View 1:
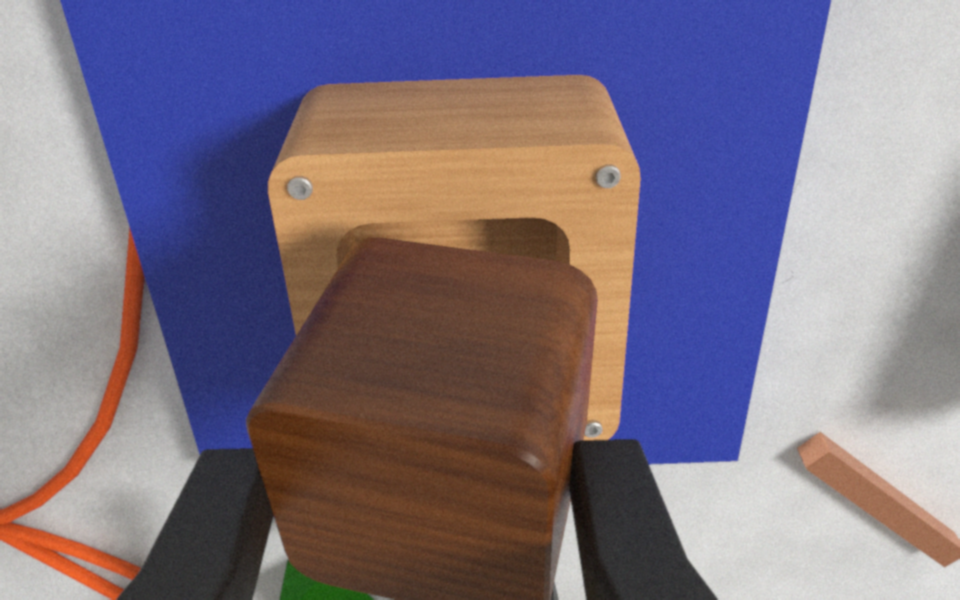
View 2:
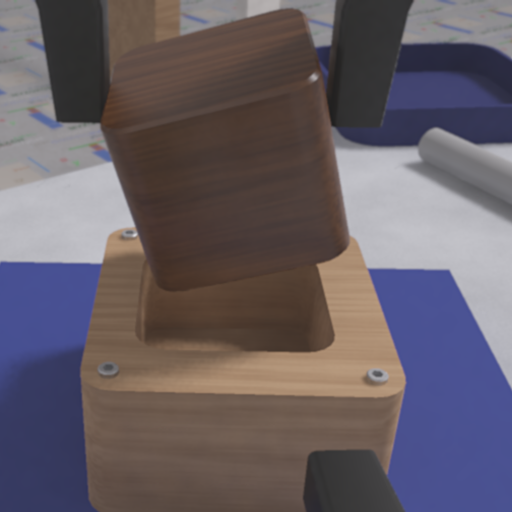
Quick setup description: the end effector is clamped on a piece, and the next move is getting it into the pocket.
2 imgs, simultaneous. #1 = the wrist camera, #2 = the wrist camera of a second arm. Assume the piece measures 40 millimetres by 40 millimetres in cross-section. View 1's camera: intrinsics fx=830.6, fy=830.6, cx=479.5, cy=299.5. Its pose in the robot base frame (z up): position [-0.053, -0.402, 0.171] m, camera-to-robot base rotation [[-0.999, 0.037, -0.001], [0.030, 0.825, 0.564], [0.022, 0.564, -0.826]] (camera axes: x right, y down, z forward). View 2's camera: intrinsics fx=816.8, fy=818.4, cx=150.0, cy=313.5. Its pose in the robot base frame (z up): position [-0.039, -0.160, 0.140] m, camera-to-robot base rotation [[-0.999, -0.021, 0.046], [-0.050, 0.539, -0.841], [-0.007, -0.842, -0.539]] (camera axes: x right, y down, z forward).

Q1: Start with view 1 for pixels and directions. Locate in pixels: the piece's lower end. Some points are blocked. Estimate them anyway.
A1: [472, 343]
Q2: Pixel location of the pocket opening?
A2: [456, 317]
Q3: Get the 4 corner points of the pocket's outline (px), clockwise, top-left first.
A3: [331, 224], [571, 215], [564, 398], [358, 405]
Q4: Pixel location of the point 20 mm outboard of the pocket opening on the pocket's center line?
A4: [456, 388]
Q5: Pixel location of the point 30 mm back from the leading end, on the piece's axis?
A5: [417, 488]
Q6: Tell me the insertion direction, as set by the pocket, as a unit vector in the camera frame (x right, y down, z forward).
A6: [-0.02, -0.56, 0.83]
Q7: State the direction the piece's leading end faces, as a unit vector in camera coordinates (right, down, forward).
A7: [0.25, -0.63, 0.74]
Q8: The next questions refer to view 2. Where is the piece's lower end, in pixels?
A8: [247, 224]
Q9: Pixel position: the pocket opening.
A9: [232, 297]
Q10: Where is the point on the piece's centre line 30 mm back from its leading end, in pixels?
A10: [214, 96]
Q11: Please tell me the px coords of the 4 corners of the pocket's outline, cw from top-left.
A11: [144, 251], [315, 254], [339, 353], [132, 348]
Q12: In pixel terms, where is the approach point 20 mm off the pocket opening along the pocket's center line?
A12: [236, 214]
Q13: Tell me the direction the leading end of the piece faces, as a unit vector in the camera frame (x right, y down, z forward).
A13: [0.28, 0.76, 0.58]
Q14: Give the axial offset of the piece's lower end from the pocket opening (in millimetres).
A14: 15.0 mm
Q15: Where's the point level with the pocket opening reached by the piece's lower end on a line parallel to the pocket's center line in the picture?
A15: [243, 285]
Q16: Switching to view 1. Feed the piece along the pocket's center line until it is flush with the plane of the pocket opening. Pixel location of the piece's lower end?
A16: [471, 293]
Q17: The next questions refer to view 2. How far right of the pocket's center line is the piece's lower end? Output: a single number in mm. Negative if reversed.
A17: 2.4
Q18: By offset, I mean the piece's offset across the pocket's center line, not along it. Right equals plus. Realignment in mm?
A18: -2.4 mm
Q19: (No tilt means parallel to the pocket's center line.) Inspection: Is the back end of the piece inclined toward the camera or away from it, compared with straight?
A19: The back end is inclined 6.8° toward the camera.
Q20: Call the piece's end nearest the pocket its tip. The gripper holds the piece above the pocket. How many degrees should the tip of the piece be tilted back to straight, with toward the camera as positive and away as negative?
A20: +6.8°
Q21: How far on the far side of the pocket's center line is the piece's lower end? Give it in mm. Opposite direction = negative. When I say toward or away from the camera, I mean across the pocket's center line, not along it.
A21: 5.5
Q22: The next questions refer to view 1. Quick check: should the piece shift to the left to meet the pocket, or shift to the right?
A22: It should shift to the left.
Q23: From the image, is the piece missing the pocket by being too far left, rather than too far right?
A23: No
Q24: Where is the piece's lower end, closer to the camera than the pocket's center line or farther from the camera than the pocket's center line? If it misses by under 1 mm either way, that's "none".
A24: Closer
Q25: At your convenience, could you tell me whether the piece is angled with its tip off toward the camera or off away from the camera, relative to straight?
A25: Toward
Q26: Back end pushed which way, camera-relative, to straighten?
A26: Toward the camera.
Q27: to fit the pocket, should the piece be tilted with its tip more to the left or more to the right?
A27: left
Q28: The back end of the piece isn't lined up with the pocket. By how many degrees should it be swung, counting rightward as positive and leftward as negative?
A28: +15.5°
